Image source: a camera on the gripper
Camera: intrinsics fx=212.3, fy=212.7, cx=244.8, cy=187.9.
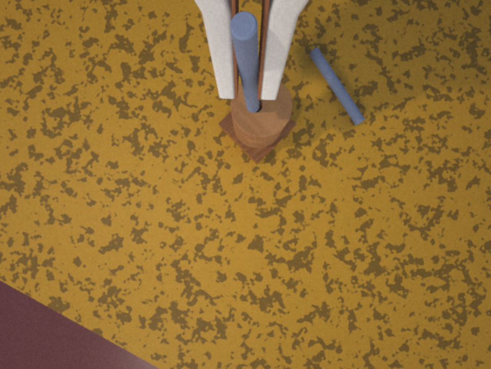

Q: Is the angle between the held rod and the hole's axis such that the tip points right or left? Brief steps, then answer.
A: Tip at (252, 106)
50 mm back along its center line: (245, 42)
If it were straight, that would be at (261, 30)
The difference has a component of 14.4 px left
At about 3.91 px/mm, that's 14.4 / 3.91 = 3.7 mm
Its tail end leans asin(3.7 / 50) = 4° that way, so its tip points right
Answer: Right

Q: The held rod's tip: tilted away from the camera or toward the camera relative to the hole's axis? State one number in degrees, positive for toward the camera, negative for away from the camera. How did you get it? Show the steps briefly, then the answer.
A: Tip at (252, 106)
50 mm back along its center line: (245, 42)
If it were straight, that would be at (261, 30)
The difference has a component of 13.6 px toward the camera
At about 3.91 px/mm, that's 13.6 / 3.91 = 3.5 mm
Its tail end leans asin(3.5 / 50) = 4° that way, so its tip points away from the camera
Answer: -4
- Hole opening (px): (255, 105)
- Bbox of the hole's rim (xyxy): [249, 98, 262, 112]
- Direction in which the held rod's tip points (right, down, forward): [0.07, -0.06, 1.00]
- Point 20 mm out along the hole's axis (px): (258, 85)
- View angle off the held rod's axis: 18 degrees
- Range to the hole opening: 11.2 cm
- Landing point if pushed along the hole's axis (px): (252, 106)
